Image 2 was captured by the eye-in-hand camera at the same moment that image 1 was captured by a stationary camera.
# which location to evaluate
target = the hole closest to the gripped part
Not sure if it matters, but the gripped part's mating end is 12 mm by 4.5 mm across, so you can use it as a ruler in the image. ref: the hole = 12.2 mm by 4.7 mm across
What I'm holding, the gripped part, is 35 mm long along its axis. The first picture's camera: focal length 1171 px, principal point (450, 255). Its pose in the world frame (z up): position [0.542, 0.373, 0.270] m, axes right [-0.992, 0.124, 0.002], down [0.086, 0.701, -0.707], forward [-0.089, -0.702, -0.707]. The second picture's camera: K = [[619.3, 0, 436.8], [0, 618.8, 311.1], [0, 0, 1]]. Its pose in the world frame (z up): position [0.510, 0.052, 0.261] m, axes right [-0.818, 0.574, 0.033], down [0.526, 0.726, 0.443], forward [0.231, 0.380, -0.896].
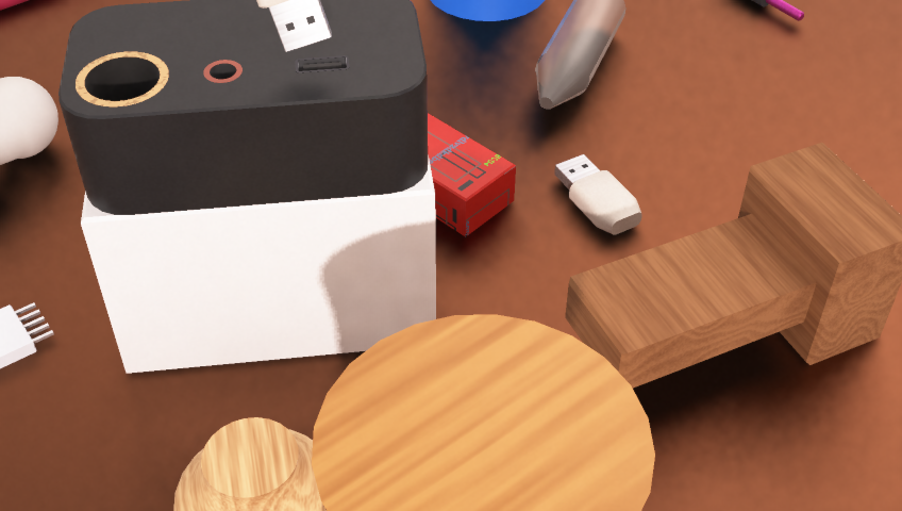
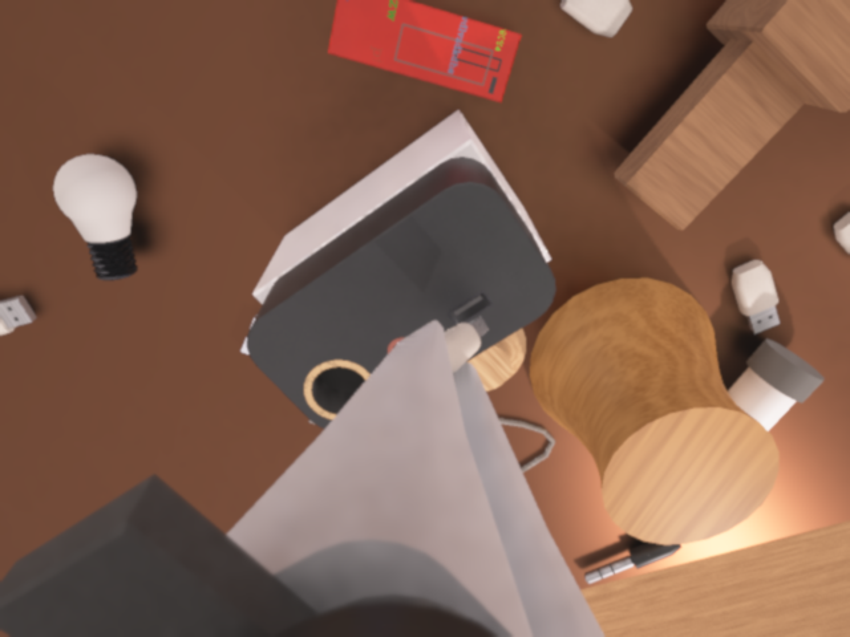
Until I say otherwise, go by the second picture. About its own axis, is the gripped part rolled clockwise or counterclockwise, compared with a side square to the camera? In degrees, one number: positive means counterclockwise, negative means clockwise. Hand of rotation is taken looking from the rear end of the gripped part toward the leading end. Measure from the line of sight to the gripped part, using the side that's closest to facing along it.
-12.5
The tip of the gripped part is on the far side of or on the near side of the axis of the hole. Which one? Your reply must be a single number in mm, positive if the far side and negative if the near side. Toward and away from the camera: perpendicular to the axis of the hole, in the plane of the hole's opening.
3.0
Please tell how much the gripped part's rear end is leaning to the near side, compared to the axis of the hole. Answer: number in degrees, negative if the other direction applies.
13.4
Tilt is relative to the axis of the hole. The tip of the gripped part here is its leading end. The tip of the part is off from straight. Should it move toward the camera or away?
toward
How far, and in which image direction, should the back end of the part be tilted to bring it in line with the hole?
22.7° to the right
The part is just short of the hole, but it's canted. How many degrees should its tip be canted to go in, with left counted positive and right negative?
+22.7°
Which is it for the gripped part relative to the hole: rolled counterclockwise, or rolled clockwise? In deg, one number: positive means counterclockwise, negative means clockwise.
0.0
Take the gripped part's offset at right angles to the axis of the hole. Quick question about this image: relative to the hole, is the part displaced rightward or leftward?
It's displaced leftward.
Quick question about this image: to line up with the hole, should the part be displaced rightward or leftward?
It should be displaced rightward.
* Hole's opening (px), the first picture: (322, 64)
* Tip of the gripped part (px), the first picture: (309, 43)
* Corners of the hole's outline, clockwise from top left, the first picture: (297, 60), (345, 57), (347, 68), (298, 71)
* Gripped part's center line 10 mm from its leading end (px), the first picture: (294, 4)
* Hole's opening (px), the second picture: (470, 308)
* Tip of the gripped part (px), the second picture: (468, 331)
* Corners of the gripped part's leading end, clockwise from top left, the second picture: (448, 333), (481, 315), (489, 329), (456, 346)
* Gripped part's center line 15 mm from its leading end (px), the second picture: (449, 348)
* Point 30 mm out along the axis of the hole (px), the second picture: (479, 360)
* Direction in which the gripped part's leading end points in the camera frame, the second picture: [0.39, -0.28, 0.88]
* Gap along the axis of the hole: 8.0 mm
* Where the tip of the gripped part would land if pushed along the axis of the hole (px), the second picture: (466, 318)
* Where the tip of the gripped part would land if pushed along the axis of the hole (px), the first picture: (311, 69)
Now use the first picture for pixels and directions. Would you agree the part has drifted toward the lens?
Yes
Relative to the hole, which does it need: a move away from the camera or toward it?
away
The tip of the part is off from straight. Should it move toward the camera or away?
away
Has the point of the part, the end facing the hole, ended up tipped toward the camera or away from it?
Toward the camera
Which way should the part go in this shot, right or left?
It should go right.
